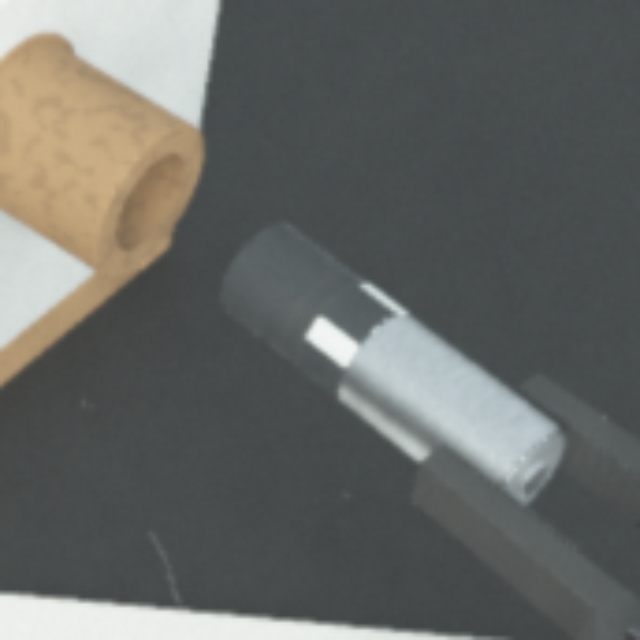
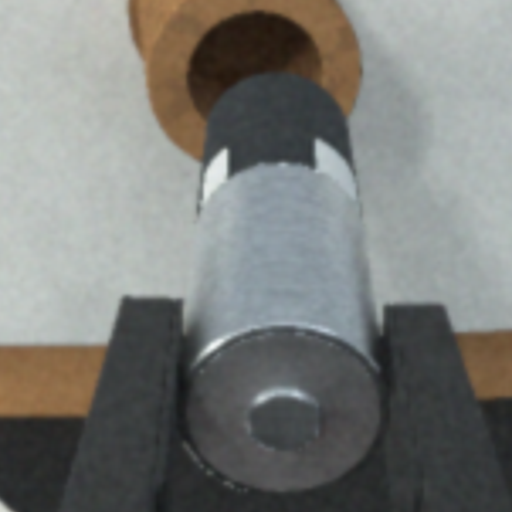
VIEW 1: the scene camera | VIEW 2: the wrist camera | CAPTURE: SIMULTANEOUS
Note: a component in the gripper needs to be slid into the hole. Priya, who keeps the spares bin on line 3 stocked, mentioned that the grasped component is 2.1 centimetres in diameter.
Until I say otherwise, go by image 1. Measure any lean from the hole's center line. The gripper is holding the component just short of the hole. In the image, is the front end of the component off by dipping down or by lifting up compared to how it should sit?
up
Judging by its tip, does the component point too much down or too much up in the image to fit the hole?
up
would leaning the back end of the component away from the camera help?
yes
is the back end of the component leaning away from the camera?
no
